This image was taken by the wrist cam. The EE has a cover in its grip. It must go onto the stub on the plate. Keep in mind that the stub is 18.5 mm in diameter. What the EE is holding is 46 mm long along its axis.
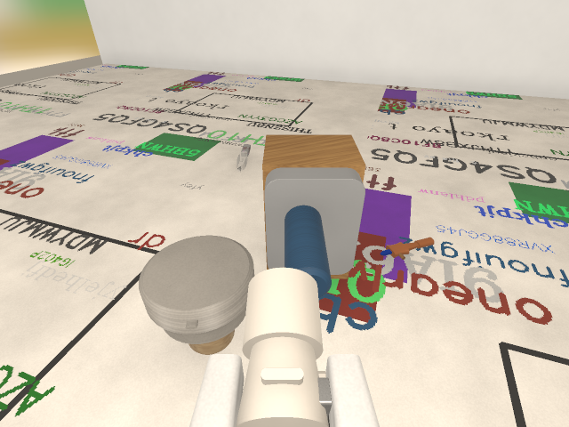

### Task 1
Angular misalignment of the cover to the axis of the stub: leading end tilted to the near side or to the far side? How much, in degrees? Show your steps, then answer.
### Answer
If it were straight, the cover would be seen about 48° from end-on
It's seen about 56° from end-on
Its back end leans 56 - 48 = 8° to the far side, so its leading end points to the near side
Final answer: Near side, 8°

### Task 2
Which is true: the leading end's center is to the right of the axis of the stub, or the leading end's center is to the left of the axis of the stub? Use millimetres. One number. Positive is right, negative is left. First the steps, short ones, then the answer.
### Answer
Leading end at [283, 288], stub at [308, 288]
Gap along the axis ≈ 2.0 mm
Pushed straight on, it lands at [283, 284]
Its miss has a component of 25.2 px left
Scale that way ≈ 2.59 px/mm
Offset = 25.2 / 2.59 = 9.7 mm
Final answer: -9.7

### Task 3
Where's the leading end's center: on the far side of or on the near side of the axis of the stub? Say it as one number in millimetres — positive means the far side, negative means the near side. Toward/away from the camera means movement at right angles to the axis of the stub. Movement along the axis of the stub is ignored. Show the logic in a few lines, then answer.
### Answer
Leading end at [283, 288], stub at [308, 288]
Gap along the axis ≈ 2.0 mm
Pushed straight on, it lands at [283, 284]
Its miss has a component of 4.8 px to the near side
Scale that way ≈ 1.8 px/mm
Offset = 4.8 / 1.8 = 2.7 mm
Final answer: -2.7

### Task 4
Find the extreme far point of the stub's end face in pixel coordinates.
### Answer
[308, 300]

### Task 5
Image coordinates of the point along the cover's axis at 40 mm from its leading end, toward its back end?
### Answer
[282, 406]

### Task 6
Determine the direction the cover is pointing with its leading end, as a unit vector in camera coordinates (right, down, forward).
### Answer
[0.00, -0.68, 0.73]

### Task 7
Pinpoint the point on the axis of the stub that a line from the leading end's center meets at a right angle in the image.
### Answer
[308, 292]
